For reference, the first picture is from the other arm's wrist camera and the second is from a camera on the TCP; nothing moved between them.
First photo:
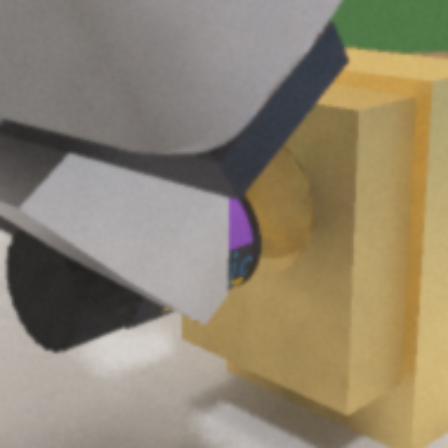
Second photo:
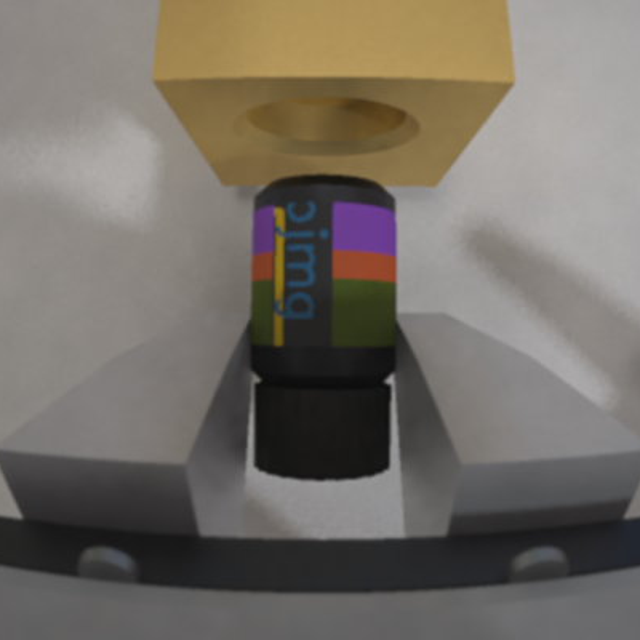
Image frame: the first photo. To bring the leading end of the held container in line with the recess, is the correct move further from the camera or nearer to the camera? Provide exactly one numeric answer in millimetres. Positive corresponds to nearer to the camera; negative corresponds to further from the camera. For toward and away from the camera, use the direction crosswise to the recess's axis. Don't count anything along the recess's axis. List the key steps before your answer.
The first photo: leading end at [225, 228], recess at [255, 200]
The second photo: leading end at [324, 187], recess at [326, 130]
Let g be the gap along the axis, d the offset away from the first photo's camera, and s the offset downward in the first photo
s ≈ 3.1 mm
In the first photo it looks 6.6 mm out along the axis: 0.7 g + 0.71 d - 0.01 s = 6.6
In the second photo it looks -0.2 mm across the axis (right is positive): -0.9 d + 0.43 s = -0.2
Solving: g = 7.7 mm, d = 1.7 mm
So: 1.7
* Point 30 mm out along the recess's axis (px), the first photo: [132, 239]
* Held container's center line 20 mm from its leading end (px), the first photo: [142, 256]
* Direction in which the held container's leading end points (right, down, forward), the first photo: [0.75, -0.19, 0.63]
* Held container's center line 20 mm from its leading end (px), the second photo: [323, 324]
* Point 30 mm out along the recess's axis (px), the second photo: [325, 340]
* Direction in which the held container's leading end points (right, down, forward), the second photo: [0.01, -1.00, 0.09]
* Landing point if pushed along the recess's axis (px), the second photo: [325, 138]
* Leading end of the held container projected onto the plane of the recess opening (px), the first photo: [254, 218]
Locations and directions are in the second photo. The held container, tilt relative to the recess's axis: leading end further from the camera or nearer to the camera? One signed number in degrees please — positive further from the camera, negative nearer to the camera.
0
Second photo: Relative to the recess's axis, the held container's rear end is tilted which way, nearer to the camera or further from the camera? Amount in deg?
0 deg
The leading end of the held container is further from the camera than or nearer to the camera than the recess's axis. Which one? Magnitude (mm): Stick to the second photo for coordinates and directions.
3.5 mm further
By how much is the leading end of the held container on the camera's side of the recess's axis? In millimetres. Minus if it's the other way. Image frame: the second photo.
-3.5
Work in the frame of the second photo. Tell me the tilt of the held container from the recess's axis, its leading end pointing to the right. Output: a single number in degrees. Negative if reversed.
0
